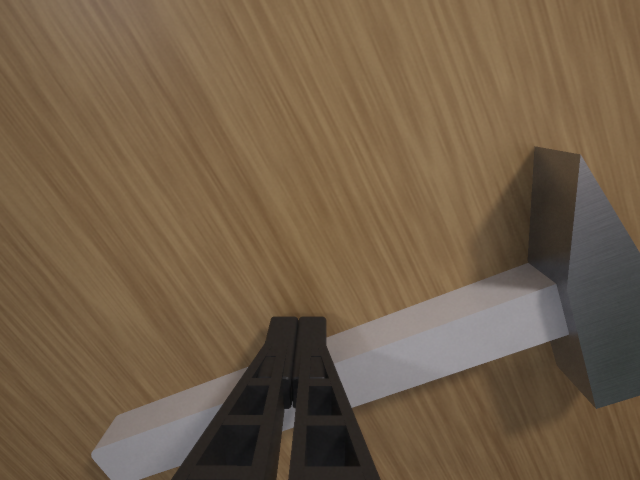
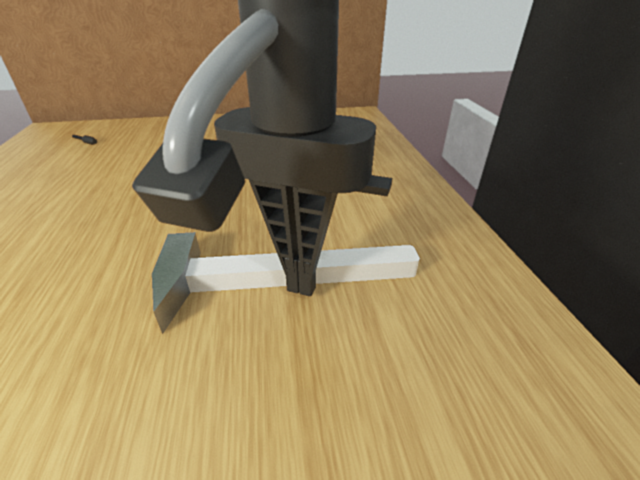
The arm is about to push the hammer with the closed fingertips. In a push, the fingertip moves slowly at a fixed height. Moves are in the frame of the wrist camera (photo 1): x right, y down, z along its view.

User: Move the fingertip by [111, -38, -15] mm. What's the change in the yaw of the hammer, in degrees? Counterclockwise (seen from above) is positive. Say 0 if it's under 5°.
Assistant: -27

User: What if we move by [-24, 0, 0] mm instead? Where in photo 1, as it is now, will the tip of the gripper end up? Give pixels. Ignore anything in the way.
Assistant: [239, 329]

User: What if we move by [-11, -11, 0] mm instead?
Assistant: [272, 302]

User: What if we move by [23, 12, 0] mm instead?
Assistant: [355, 359]

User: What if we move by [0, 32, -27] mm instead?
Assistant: [294, 445]
